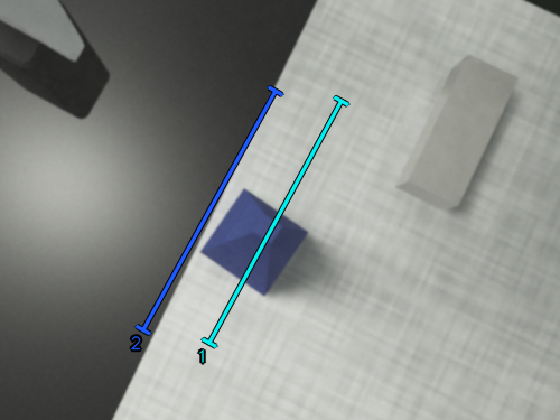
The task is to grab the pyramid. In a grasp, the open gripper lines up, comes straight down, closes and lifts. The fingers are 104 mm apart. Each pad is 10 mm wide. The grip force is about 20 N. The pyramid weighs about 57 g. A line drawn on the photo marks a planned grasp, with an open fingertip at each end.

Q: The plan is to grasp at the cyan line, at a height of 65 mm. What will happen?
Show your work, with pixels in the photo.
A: Open fingertips: (209, 342) and (341, 100)
Way in: clear.
The fingers overlap it by 29 mm from their tips.
Width at the pads: 18 mm
Once gripped, the pads press on it about 10° from head-on.
Weight: about 57 g
Center of mass: (256, 239), 2 mm horizontally from the middle of where it's gripped
The pads can hold that.
Answer: It's held firmly, and lifts cleanly.
